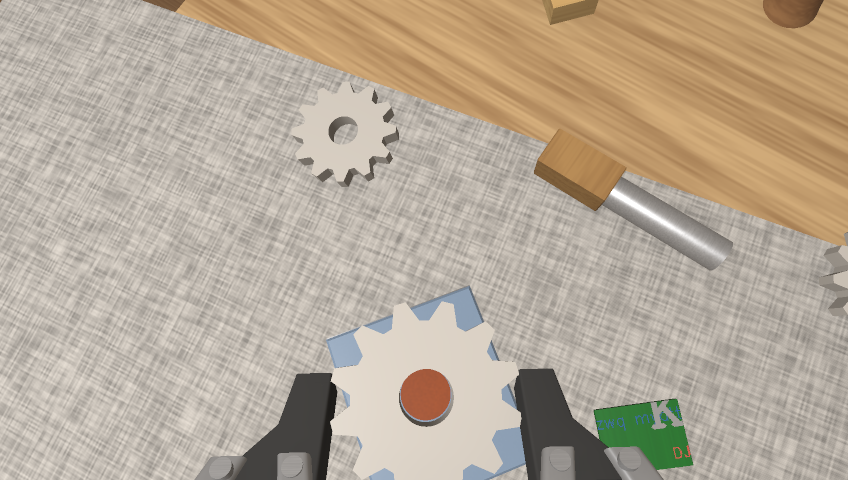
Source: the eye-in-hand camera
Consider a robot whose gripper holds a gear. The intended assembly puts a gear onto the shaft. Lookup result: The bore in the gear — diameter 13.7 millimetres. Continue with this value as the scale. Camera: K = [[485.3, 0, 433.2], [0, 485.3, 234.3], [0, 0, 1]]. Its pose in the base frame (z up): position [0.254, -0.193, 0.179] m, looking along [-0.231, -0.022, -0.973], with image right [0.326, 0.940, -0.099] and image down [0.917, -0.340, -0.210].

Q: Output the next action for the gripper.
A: It's lined up and straight, so slide it straight on.

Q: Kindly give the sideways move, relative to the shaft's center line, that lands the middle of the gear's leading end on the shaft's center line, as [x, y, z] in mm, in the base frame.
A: [-0.1, 0.1, 0.0]

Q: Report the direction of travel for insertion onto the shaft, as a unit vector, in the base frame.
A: [0.00, -0.12, -0.99]

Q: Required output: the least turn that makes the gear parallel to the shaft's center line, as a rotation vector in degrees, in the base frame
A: [1, -1, 0]
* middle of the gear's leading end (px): (425, 394)
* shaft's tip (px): (425, 393)
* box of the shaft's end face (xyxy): [400, 367, 450, 420]
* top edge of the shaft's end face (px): (425, 367)
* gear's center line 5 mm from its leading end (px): (426, 396)
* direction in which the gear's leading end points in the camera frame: [-0.04, 0.23, 0.97]

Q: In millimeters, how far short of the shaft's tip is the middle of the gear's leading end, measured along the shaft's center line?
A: Can't tell exactly from nearly end-on: about 0 to 4 mm. A side view would settle it.
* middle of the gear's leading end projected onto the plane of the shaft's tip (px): (425, 394)
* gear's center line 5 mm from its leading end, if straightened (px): (425, 395)
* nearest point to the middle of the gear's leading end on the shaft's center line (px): (425, 394)
